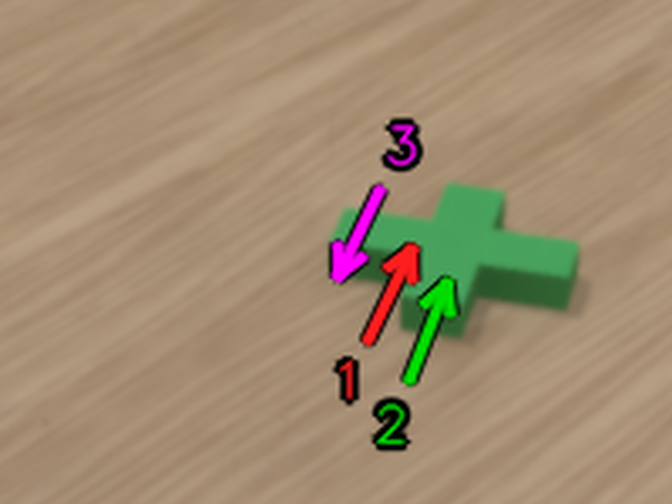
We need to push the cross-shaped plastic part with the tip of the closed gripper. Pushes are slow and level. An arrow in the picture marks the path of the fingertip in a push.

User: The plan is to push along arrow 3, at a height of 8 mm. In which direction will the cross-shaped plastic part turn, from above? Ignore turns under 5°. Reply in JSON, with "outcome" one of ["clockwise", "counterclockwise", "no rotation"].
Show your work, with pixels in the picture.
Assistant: The push goes from (379, 190) to (338, 275).
In the picture, it goes mostly down.
The center of mass is at (454, 258).
The push's line passes left of the center of mass.
Pushing down, left of the center of mass, turns it counterclockwise.
Answer: {"outcome": "counterclockwise"}
